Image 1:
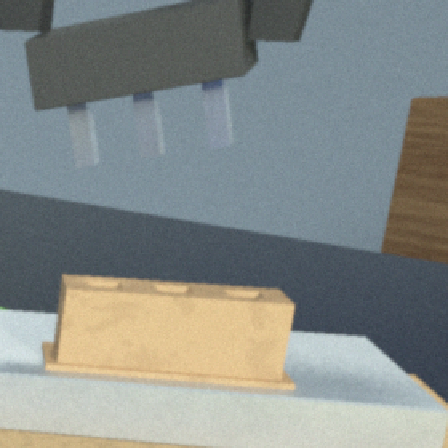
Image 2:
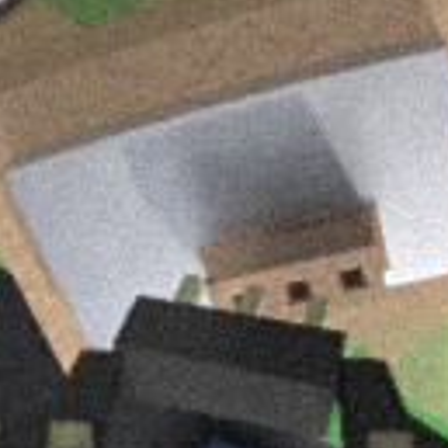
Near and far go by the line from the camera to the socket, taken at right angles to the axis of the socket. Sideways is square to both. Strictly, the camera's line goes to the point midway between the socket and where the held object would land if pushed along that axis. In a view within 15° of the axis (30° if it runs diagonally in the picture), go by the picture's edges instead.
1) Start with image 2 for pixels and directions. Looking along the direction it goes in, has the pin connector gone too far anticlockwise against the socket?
No

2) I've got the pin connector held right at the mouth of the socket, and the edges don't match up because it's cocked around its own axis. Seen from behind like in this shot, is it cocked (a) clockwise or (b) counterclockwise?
a

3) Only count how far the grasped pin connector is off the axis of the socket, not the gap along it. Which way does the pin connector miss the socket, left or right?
left

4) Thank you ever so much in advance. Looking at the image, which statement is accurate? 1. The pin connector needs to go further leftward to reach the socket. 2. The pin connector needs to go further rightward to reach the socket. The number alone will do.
2

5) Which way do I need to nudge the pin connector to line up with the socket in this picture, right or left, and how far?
Right, 8.4 mm

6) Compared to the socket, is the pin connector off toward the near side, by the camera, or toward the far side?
Toward the near side, 14.8 mm.

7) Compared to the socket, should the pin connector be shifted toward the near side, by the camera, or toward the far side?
Toward the far side, 14.8 mm.

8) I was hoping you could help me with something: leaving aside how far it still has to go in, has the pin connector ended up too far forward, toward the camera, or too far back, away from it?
forward

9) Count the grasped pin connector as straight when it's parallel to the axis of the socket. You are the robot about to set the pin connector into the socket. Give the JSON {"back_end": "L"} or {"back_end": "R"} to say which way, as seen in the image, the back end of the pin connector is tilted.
{"back_end": "L"}

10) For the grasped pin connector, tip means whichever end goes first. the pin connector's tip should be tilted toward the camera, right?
no

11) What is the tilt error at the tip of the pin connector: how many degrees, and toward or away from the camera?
7° toward the camera
